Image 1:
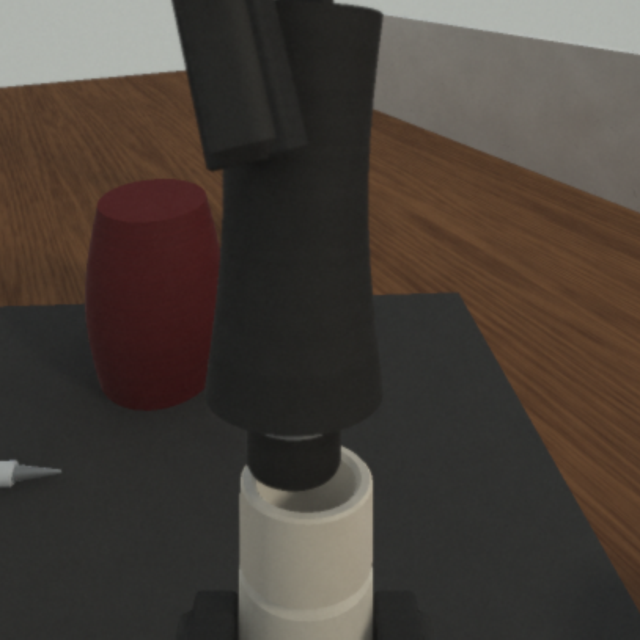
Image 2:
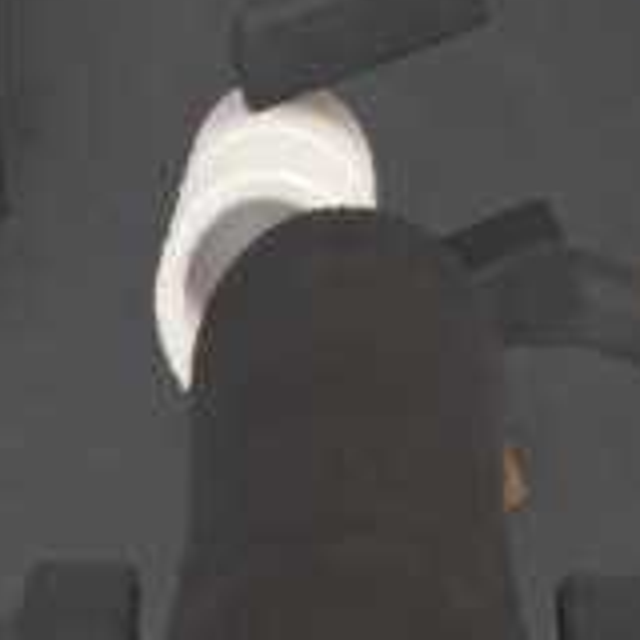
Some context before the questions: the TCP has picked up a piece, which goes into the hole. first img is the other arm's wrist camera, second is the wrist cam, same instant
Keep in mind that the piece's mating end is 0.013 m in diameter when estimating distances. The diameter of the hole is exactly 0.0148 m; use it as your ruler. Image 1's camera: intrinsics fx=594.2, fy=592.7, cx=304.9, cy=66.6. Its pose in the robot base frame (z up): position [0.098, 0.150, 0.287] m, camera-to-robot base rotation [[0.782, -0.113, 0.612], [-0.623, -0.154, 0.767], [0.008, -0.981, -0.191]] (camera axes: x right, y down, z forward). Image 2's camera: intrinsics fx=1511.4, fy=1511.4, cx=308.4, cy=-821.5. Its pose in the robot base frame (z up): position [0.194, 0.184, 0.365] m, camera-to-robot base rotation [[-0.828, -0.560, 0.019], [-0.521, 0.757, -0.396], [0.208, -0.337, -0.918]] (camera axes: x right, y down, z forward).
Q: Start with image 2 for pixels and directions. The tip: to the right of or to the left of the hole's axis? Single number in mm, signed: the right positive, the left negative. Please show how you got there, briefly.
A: Tip at (347, 326), hole at (267, 300)
Gap along the axis ≈ 5.8 mm
Pushed straight in, it lands at (347, 295)
Its miss has a component of 80.4 px to the right
Scale that way ≈ 11.49 px/mm
Offset = 80.4 / 11.49 = 7.0 mm
Answer: 7.0
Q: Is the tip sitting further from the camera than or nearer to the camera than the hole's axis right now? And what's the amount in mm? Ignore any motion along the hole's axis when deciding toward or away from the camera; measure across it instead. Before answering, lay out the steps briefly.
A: Image 2: tip at (347, 326), hole at (267, 300)
Image 1: tip at (293, 462), hole at (306, 474)
Let g be the gap along the axis, d the offset away from image 2's camera, and s the offset to the right in image 2
s ≈ 7.0 mm
In image 2 it looks 0.9 mm out along the axis: 0.36 g + 0.93 d - 0.05 s = 0.9
In image 1 it looks 1.4 mm out along the axis: 0.85 g + 0.2 d - 0.48 s = 1.4
Solving: g = 5.8 mm, d = -0.9 mm
Answer: 0.9 mm nearer
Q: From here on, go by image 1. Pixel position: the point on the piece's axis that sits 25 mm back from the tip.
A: (295, 277)
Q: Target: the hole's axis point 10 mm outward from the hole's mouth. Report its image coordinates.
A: (306, 405)
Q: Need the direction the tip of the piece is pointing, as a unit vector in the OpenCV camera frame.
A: [-0.01, 1.00, -0.06]
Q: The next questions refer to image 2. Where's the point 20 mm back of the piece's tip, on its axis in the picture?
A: (347, 458)
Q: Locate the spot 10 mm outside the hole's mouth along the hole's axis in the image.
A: (260, 356)
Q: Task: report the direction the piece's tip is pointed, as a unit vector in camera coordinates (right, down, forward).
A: [0.03, 0.27, 0.96]
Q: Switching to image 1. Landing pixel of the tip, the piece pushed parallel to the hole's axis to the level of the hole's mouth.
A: (293, 506)
